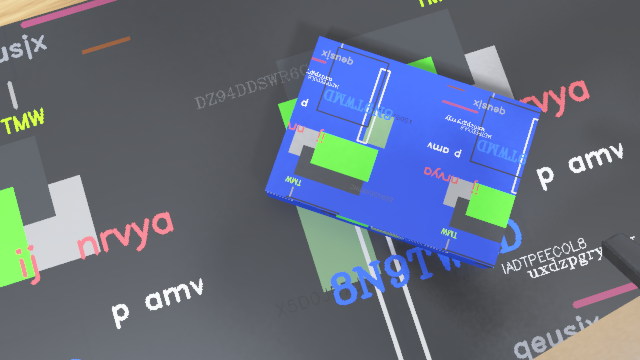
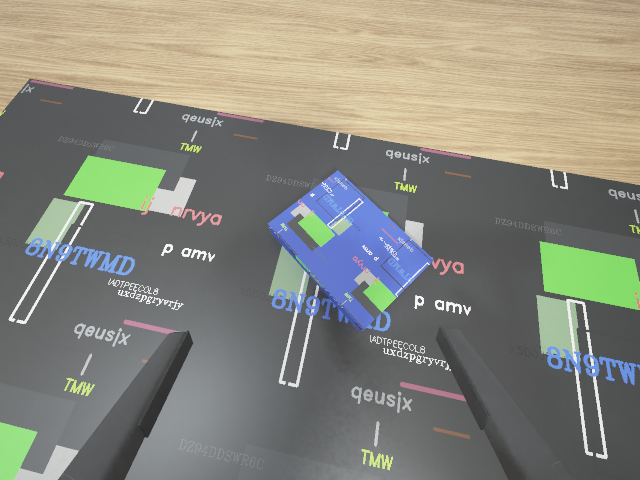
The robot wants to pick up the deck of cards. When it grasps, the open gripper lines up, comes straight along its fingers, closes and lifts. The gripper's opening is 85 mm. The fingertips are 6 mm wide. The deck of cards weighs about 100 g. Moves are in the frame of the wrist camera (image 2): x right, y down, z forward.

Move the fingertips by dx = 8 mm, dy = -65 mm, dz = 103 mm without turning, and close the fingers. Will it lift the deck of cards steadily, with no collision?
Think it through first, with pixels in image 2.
Open fingertips: (270, 197) and (385, 196)
Their height above the table: 20 mm
Way in: clear.
The fingers overlap it by 3 mm from their tips.
They meet a corner or a slope.
That's too steep for friction to hold.
Answer: No.
